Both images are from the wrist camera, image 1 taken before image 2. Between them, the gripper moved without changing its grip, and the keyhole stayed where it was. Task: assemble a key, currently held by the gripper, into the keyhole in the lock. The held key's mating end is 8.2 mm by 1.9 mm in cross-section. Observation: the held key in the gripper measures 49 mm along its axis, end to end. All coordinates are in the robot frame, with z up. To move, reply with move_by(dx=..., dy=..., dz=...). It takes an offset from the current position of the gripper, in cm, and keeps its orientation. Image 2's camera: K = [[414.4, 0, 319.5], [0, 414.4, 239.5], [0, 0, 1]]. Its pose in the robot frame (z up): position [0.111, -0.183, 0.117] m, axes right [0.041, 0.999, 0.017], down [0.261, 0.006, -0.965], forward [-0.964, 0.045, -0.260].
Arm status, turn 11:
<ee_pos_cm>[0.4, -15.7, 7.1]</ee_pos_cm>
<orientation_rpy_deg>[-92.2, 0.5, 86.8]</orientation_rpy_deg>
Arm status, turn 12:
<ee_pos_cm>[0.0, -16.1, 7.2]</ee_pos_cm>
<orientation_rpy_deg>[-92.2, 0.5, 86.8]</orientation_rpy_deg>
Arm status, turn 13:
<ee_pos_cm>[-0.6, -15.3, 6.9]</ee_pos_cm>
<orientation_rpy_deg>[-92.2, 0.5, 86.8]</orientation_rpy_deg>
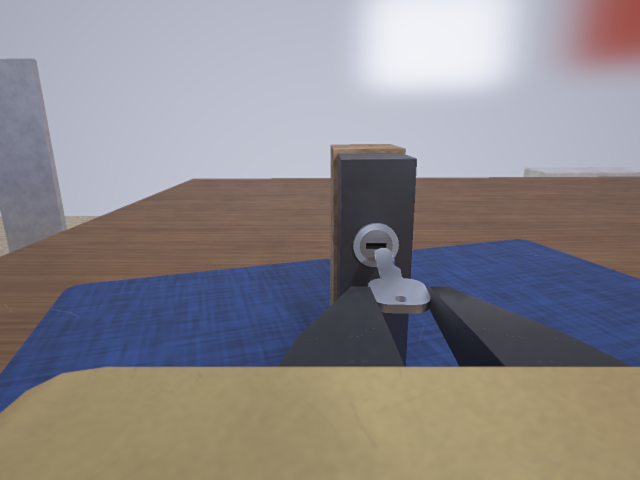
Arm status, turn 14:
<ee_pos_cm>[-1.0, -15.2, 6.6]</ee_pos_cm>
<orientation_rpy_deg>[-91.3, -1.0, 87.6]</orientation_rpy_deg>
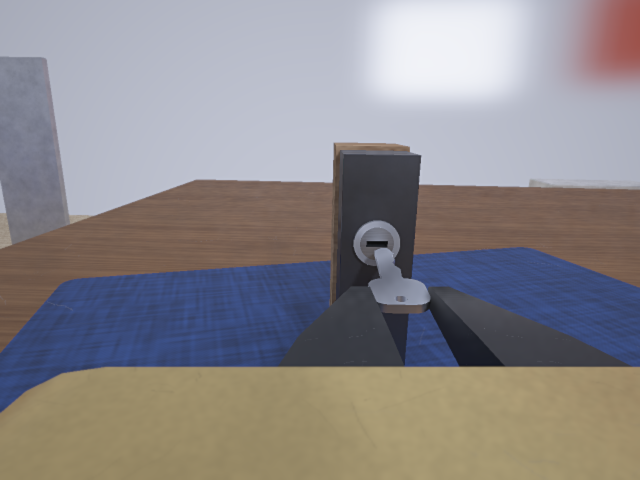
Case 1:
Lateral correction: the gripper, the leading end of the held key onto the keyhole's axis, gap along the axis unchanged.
move_by(dx=0.0, dy=-0.2, dz=0.2)
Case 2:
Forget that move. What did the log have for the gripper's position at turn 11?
[0.4, -15.7, 7.1]
